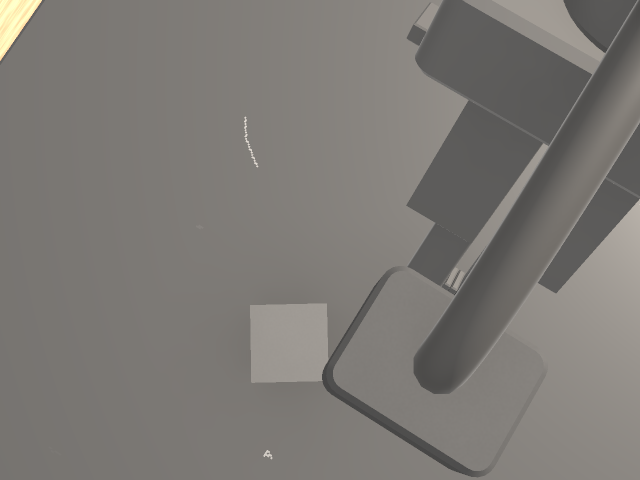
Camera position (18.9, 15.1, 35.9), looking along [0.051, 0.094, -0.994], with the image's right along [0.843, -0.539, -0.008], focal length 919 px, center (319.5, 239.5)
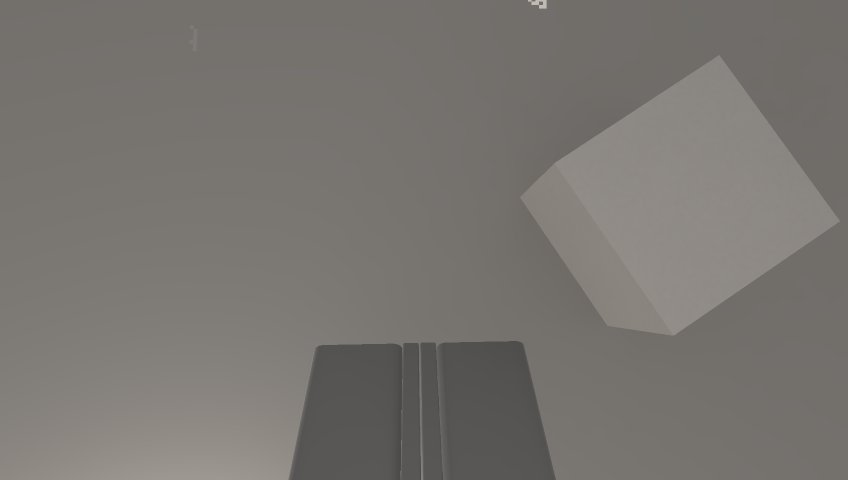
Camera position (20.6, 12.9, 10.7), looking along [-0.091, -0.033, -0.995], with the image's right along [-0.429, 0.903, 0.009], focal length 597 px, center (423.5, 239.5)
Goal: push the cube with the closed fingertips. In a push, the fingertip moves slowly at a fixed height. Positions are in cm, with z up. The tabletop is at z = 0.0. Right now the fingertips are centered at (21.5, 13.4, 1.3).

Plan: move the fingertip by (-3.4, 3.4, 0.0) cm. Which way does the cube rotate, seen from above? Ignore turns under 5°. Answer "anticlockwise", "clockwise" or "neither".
anticlockwise
